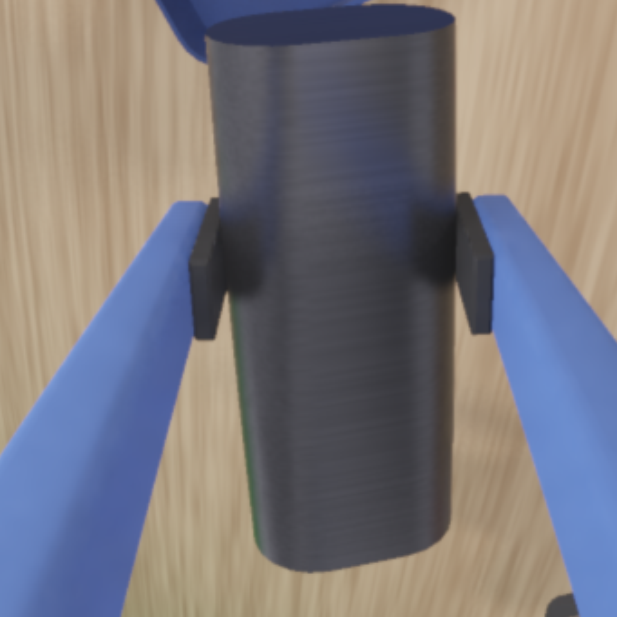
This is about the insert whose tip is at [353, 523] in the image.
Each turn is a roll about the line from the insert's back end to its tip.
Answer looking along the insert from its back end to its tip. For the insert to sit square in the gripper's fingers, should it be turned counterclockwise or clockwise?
Clockwise

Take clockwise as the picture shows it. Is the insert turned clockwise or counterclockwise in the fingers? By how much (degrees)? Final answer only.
Counterclockwise, 13°
